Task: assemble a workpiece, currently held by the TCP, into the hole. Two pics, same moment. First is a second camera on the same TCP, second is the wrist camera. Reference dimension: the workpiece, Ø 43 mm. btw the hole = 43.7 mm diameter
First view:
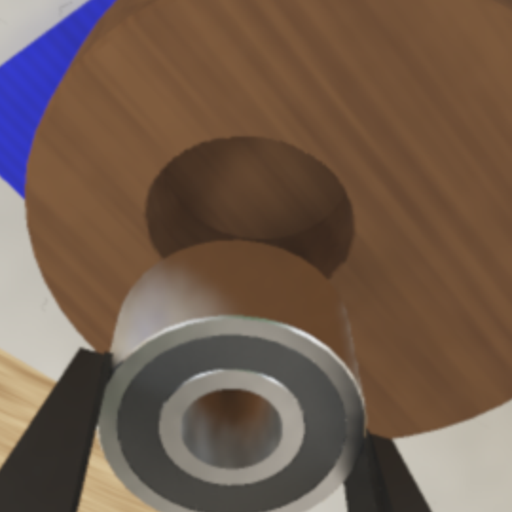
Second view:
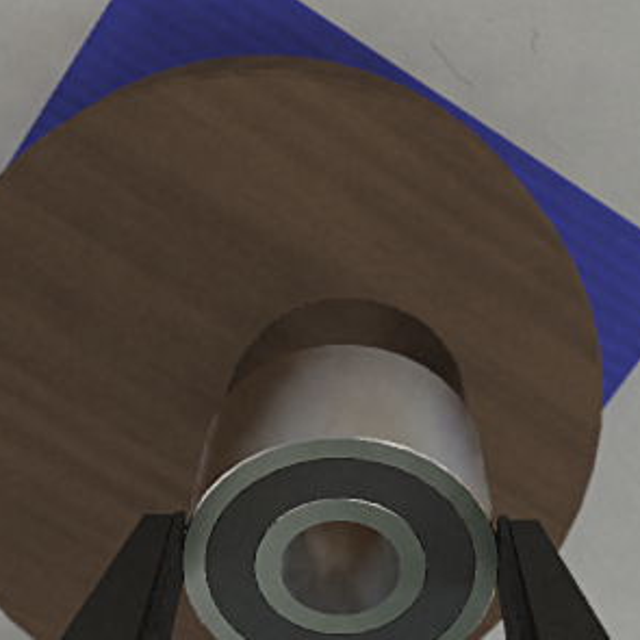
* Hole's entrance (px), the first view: (248, 224)
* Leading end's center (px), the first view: (233, 341)
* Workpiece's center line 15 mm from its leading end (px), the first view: (232, 402)
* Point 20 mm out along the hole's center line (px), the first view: (240, 294)
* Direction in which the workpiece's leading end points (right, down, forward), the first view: [0.00, -0.34, 0.94]
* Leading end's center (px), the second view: (342, 464)
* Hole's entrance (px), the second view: (346, 412)
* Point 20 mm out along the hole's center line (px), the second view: (349, 470)
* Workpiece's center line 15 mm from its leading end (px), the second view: (341, 536)
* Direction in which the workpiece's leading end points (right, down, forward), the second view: [0.00, -0.34, 0.94]
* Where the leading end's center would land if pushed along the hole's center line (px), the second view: (340, 386)
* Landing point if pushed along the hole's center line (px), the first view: (245, 243)
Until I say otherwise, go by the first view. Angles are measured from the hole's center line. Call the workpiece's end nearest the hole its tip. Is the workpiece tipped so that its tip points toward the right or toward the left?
Its tip points toward the left.
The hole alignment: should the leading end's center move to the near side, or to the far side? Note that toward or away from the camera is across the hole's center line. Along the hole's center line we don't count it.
Near side
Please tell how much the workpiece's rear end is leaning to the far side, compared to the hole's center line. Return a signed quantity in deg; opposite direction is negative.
-9
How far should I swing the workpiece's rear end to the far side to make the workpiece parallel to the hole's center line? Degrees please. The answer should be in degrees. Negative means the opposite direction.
9
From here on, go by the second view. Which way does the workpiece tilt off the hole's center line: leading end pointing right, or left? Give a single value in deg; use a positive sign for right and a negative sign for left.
2
